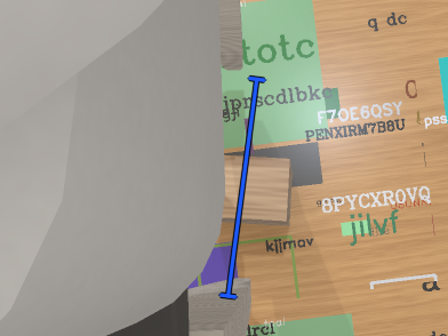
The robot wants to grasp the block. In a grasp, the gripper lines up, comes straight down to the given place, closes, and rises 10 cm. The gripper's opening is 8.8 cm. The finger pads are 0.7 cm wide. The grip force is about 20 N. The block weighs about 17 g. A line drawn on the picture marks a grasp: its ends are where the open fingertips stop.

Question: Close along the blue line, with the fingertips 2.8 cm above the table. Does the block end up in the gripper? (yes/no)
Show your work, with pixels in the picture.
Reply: Open fingertips: [228, 295] and [256, 79]
Way in: clear.
The fingers overlap it by 0.4 cm from their tips.
Width at the pads: 2.4 cm
Once gripped, the pads press on it head-on.
Weight: about 17 g
Center of mass: [248, 193], 0.1 cm horizontally from the middle of where it's gripped
The pads can hold that.
Answer: yes
